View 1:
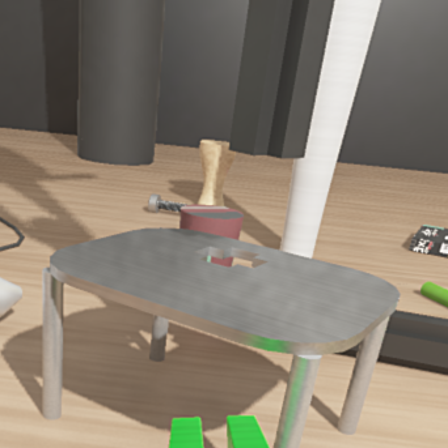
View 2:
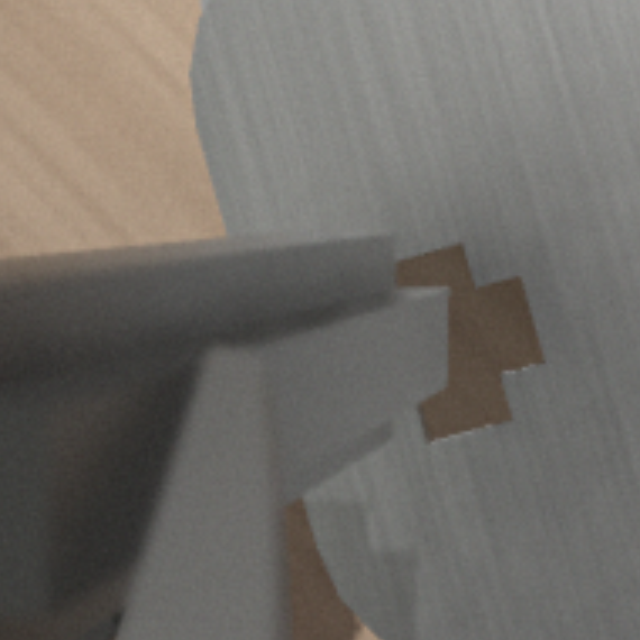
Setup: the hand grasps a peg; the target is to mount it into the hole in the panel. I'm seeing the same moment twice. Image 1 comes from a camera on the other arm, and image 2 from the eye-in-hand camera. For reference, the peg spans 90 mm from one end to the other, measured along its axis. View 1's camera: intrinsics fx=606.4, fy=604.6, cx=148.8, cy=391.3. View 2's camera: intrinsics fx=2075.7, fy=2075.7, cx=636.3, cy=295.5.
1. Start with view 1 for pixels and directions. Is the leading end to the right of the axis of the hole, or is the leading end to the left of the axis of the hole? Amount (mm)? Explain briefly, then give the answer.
Leading end at (265, 152), hole at (230, 256)
Gap along the axis ≈ 25.5 mm
Pushed straight in, it lands at (248, 258)
Its miss has a component of 17.8 px right
Scale that way ≈ 3.93 px/mm
Offset = 17.8 / 3.93 = 4.5 mm
Answer: Right, 4.5 mm
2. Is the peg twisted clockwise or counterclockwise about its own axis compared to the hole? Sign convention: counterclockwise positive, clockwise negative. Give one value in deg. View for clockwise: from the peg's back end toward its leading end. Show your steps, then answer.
Across its leading end, its midline runs from (240, 147) to (293, 158)
Matched to the hole, that would run from (234, 147) to (298, 158)
So it's rolled about 17° clockwise
Answer: -17
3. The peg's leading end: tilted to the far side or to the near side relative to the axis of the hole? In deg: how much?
0°
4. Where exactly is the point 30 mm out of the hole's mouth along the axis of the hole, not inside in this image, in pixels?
(249, 130)
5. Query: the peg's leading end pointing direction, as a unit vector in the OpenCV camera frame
[-0.08, 0.87, 0.48]
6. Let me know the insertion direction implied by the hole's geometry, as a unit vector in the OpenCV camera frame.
[-0.08, 0.87, 0.48]
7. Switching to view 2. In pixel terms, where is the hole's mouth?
(444, 343)
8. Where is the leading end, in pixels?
(345, 334)
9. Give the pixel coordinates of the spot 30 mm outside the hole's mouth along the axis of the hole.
(380, 373)
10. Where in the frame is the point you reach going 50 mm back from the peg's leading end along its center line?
(156, 398)
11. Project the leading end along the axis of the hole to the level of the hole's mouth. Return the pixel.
(405, 314)
